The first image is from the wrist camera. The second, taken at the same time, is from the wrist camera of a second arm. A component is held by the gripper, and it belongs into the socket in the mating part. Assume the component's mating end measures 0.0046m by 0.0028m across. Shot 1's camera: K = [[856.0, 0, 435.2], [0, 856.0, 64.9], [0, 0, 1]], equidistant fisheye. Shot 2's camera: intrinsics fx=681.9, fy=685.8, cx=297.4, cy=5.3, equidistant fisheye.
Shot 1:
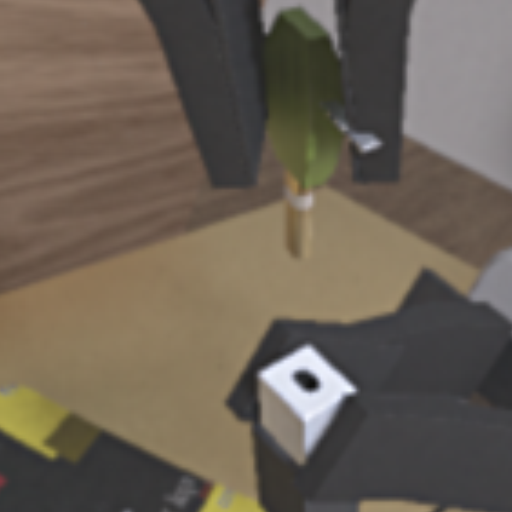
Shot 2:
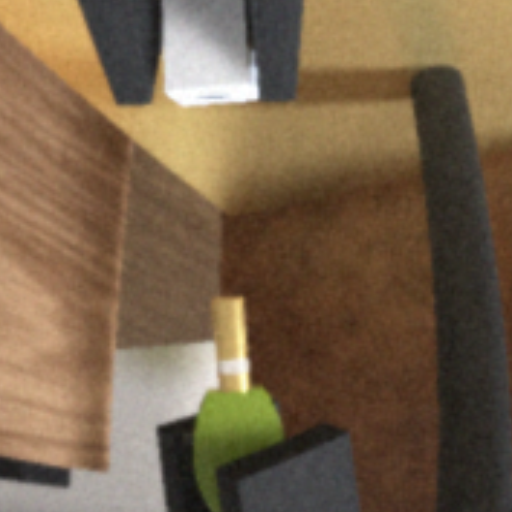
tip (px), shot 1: (297, 249)
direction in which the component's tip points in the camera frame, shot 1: [-0.11, 0.87, 0.49]

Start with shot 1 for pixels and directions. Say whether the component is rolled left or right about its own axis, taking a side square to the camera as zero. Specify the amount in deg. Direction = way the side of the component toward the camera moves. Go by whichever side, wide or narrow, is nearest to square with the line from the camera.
Hard to tell from this view: probably between 1.0 deg left and 38.0 deg right. A closer look or another angle would help.

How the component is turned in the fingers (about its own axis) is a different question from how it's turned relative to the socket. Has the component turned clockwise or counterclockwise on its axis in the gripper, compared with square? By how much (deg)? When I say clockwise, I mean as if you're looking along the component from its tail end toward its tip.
Unclear from this view: somewhere between 23.0 deg counterclockwise and 53.0 deg counterclockwise. I'd look again from closer, or from another side.
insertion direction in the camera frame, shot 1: [-0.10, 0.86, 0.50]

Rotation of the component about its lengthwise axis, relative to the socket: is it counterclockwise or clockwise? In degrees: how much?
Hard to tell from this view: probably between 19.0 deg clockwise and 11.0 deg counterclockwise. A closer look or another angle would help.
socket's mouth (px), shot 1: (306, 380)

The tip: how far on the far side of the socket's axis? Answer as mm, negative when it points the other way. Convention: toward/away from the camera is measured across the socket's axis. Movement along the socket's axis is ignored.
-0.7
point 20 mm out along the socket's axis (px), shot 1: (306, 294)
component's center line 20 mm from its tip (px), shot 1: (300, 127)
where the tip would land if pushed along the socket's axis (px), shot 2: (213, 98)

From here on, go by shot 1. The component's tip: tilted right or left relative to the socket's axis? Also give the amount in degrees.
left, 0.6 deg
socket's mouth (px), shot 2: (213, 96)
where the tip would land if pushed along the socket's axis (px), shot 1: (298, 383)
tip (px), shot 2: (227, 298)
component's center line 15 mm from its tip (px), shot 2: (235, 397)
